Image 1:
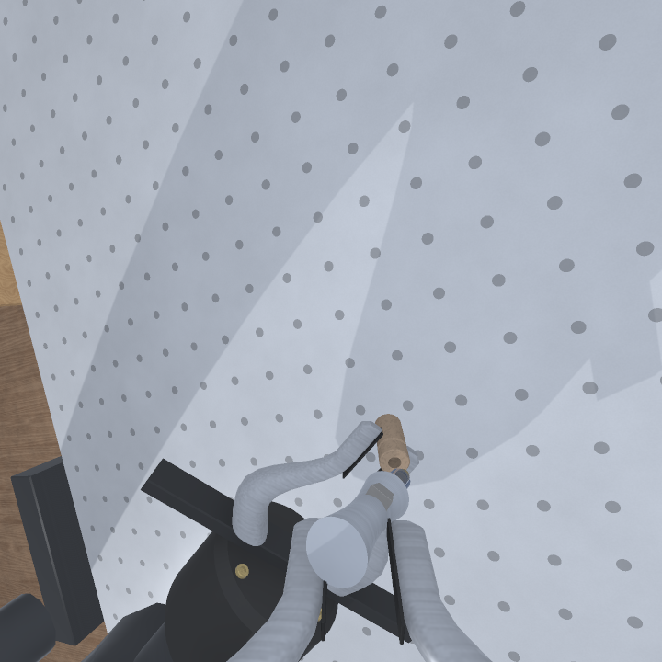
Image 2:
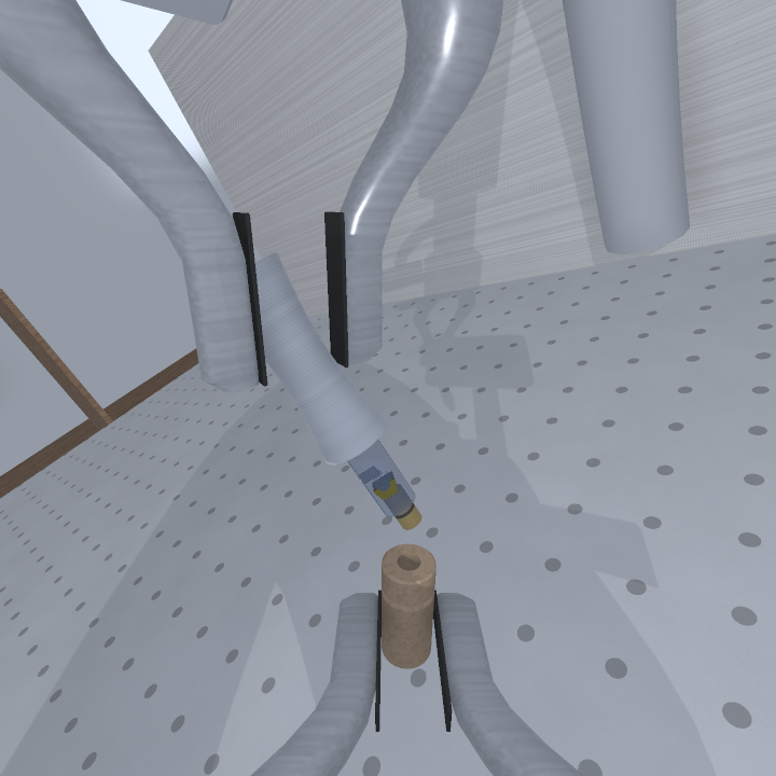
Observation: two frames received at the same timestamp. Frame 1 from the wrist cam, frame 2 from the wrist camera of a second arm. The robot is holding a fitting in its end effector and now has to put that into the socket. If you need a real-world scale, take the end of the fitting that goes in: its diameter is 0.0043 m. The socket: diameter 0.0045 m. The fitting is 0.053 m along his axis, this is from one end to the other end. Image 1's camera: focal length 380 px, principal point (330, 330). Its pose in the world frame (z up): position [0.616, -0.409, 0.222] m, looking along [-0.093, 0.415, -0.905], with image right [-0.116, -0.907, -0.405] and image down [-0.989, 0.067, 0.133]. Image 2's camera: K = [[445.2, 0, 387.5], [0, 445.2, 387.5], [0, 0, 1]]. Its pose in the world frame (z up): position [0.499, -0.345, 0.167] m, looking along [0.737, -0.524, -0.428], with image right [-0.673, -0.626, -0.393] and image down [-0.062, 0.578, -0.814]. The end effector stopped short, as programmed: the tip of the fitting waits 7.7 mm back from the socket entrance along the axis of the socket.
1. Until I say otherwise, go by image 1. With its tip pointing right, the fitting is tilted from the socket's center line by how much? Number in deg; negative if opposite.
18
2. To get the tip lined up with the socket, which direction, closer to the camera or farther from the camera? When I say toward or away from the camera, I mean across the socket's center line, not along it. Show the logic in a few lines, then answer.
Image 1: tip at (403, 475), socket at (394, 462)
Image 2: tip at (412, 521), socket at (408, 561)
Let g be the gap along the axis, d the offset away from image 1's camera, and s the offset to the right in image 1
s ≈ 1.9 mm
In image 1 it looks 4.1 mm out along the axis: 0.62 g + 0.78 d - 0.01 s = 4.1
In image 2 it looks 7.0 mm out along the axis: 0.72 g - 0.42 d + 0.55 s = 7.0
Solving: g = 7.8 mm, d = -0.9 mm
Answer: Farther
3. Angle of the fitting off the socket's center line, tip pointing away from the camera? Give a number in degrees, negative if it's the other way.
27
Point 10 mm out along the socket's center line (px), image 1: (398, 483)
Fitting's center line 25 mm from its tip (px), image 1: (379, 502)
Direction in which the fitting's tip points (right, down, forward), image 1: [0.42, 0.06, 0.91]
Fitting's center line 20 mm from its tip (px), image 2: (355, 439)
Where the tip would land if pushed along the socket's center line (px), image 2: (411, 554)
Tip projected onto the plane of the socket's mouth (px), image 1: (399, 459)
